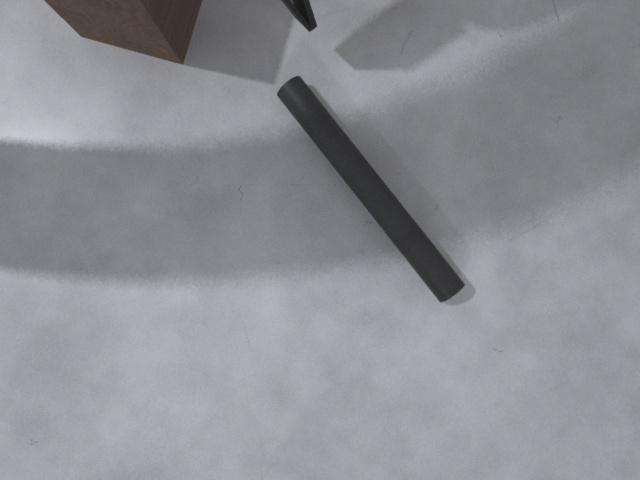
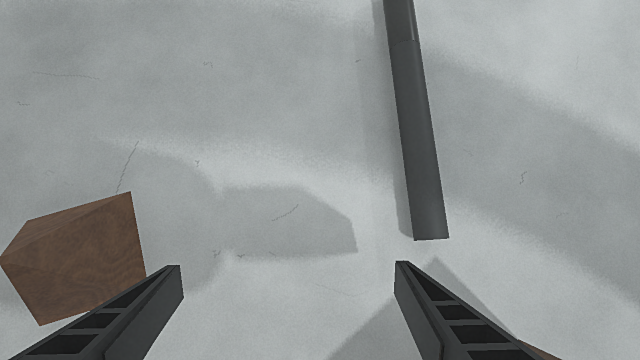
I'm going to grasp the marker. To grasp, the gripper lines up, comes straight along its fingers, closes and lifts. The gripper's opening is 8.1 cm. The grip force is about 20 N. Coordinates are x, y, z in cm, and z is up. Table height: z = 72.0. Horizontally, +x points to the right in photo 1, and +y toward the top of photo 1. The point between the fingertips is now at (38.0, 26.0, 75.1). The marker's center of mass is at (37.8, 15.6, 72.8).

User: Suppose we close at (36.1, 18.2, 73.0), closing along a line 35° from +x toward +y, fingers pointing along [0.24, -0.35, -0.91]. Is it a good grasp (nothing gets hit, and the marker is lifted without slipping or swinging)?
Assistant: Yes.
